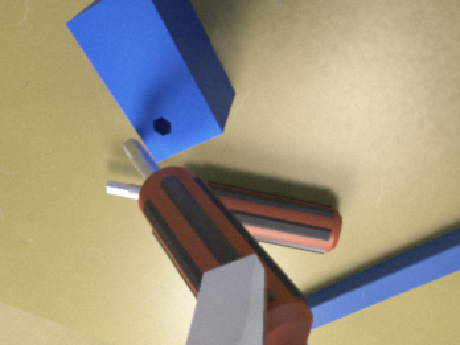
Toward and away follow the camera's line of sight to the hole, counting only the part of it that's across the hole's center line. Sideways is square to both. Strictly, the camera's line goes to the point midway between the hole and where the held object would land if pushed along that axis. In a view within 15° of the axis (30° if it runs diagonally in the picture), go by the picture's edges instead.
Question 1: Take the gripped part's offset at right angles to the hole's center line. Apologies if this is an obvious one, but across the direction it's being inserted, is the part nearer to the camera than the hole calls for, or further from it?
further
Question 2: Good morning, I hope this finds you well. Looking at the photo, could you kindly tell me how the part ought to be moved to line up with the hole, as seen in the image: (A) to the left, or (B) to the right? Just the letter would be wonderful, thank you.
B
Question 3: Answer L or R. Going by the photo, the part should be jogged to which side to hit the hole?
R
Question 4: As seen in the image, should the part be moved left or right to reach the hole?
Right
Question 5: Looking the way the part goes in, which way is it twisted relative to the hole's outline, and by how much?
Counterclockwise, 8°
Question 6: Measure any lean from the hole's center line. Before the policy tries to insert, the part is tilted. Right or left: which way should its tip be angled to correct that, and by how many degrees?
Right, 28 degrees
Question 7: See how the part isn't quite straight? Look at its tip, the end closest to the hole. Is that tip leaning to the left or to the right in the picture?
Left
